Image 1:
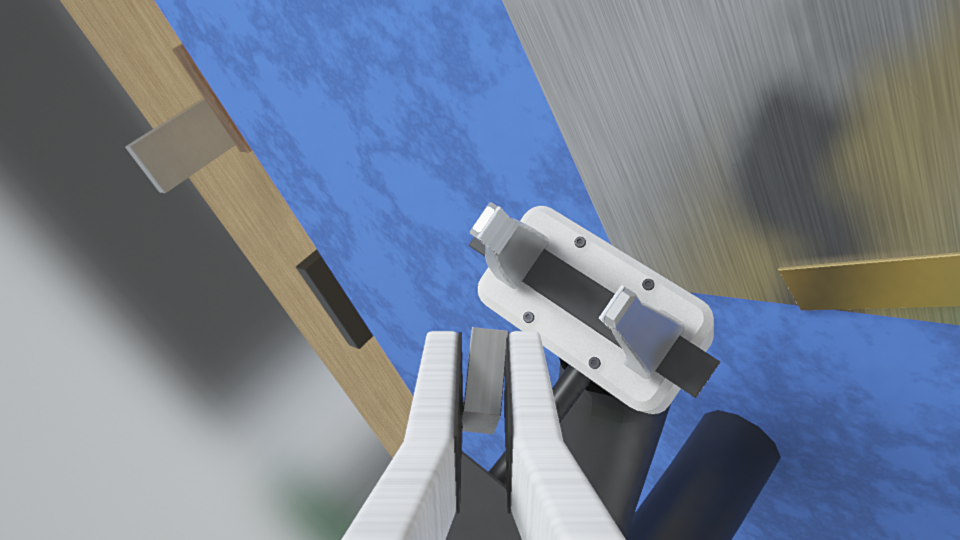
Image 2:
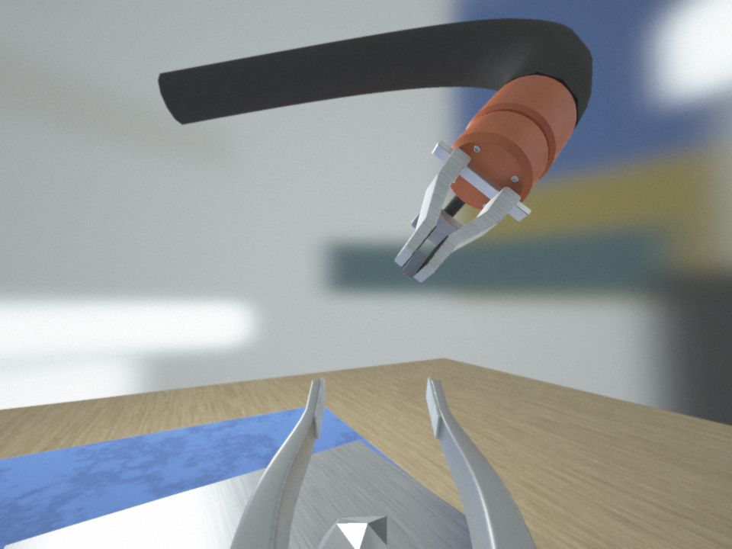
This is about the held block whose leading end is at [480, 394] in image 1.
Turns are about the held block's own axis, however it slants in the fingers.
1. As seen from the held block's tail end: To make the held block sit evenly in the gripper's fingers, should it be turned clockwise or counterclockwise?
Counterclockwise
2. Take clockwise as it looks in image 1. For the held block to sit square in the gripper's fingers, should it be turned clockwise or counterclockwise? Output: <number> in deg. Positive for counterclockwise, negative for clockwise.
5
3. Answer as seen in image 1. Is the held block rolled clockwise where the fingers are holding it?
Yes
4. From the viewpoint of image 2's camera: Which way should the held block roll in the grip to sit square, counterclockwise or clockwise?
Clockwise
